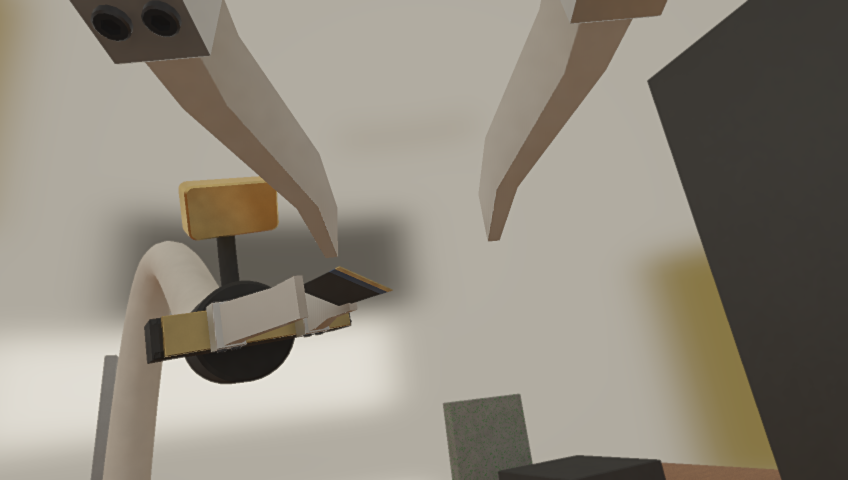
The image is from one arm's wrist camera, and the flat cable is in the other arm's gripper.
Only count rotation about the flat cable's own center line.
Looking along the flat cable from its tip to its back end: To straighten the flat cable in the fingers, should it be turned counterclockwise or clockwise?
counterclockwise
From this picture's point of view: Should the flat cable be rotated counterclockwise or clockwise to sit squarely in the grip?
counterclockwise
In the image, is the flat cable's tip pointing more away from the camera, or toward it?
toward
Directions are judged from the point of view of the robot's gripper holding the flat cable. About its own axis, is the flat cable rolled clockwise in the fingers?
no
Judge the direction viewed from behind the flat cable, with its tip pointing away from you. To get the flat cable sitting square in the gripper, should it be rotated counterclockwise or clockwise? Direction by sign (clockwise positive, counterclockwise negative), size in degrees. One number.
28
